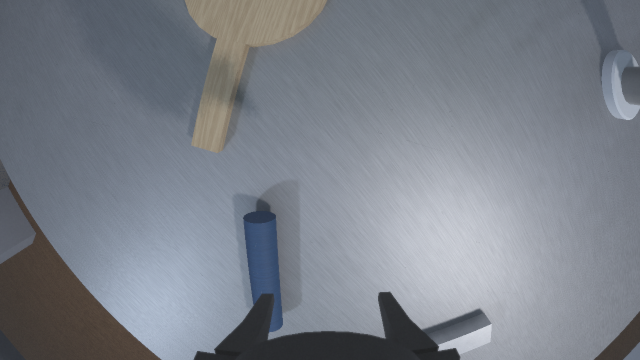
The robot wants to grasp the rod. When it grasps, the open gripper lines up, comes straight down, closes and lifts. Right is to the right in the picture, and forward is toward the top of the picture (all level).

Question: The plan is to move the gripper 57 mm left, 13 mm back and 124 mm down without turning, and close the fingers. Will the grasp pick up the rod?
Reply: Yes.

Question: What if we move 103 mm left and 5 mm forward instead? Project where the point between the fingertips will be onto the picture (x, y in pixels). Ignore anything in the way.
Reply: (141, 275)

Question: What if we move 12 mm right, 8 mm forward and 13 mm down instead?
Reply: (349, 270)
